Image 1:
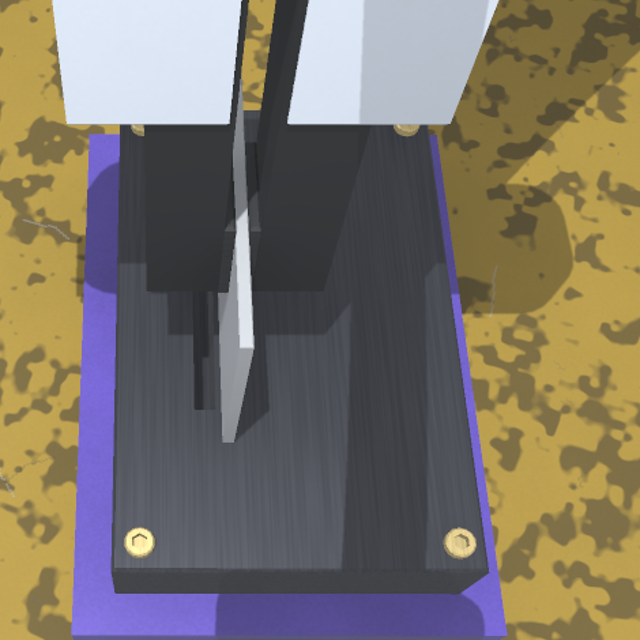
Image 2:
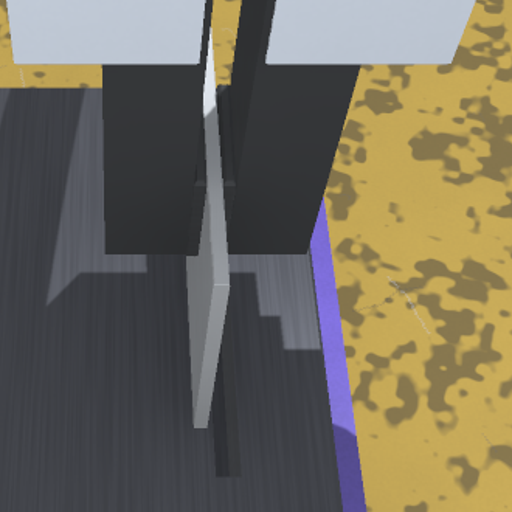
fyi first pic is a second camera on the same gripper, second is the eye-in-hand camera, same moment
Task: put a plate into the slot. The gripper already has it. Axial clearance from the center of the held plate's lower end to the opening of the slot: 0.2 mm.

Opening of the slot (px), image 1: (202, 281)
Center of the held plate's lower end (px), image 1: (224, 314)
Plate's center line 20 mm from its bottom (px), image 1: (232, 255)
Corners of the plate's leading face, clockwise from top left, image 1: (215, 201), (225, 201), (233, 441), (222, 441)
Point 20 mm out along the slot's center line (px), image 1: (207, 219)
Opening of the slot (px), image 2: (219, 328)
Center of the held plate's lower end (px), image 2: (193, 292)
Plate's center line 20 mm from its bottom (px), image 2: (202, 212)
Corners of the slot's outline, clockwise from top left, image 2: (200, 203), (222, 203), (241, 476), (215, 476)
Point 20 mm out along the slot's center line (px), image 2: (231, 251)
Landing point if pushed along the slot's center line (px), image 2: (193, 292)
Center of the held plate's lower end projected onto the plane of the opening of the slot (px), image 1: (223, 314)
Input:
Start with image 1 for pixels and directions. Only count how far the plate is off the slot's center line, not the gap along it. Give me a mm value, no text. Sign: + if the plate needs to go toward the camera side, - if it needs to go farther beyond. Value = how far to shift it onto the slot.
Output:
-7.9
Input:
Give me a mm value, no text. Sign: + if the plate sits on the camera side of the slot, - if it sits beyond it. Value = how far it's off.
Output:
7.9
